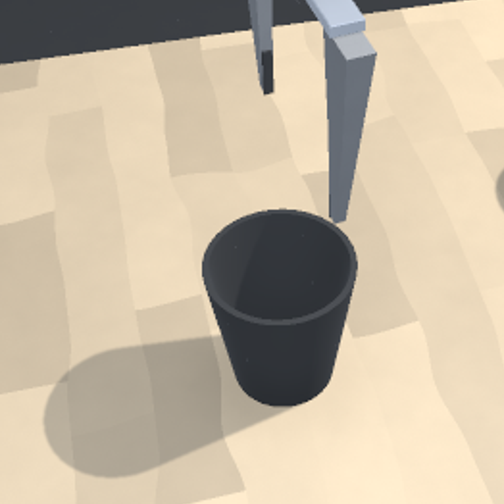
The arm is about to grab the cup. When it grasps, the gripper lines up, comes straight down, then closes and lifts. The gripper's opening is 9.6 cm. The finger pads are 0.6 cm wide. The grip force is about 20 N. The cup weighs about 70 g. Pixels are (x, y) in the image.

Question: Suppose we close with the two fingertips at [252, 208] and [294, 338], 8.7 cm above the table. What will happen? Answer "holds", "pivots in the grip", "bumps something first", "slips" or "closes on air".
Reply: holds
